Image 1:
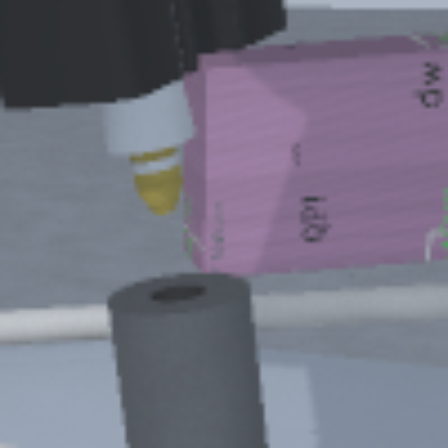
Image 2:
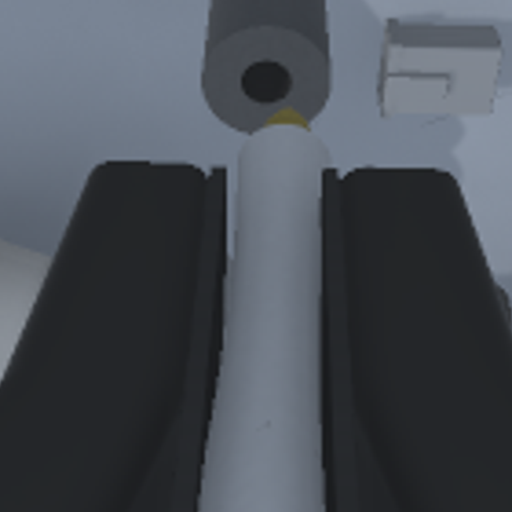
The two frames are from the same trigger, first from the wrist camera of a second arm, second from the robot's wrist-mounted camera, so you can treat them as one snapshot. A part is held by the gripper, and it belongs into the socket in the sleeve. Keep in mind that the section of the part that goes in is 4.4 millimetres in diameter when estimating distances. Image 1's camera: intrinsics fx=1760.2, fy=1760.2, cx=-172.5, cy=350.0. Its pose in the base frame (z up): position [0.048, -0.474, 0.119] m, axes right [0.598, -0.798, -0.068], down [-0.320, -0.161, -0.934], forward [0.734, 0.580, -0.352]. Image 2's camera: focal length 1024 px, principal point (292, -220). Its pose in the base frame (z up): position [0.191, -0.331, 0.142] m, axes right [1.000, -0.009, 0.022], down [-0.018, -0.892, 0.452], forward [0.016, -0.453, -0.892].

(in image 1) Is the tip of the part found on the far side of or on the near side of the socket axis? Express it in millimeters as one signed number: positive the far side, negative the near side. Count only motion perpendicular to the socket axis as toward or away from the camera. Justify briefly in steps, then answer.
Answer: Image 1: tip at (164, 211), socket at (178, 293)
Image 2: tip at (287, 116), socket at (266, 82)
Let g be the gap along the axis, d the offset away from image 1's camera, and s the offset to the right in image 1
s ≈ -0.3 mm
In image 1 it looks 7.7 mm out along the axis: 0.96 g + 0.28 d = 7.7
In image 2 it looks 2.1 mm across the axis (right is positive): 0.86 d + 0.51 s = 2.1
Solving: g = 7.3 mm, d = 2.6 mm
So: 2.6
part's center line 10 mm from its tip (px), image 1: (144, 108)
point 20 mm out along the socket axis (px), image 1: (151, 81)
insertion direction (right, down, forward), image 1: [0.17, 0.94, 0.28]
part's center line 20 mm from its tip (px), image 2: (276, 279)
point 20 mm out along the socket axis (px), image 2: (263, 231)
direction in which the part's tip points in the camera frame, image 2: [0.04, -0.29, 0.96]
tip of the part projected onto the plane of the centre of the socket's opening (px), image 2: (287, 69)
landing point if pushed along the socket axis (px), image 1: (174, 286)
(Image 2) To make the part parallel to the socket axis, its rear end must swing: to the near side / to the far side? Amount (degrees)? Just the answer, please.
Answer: 3° to the far side
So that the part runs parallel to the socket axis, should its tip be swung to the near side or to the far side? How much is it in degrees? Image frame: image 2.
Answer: 3° to the near side
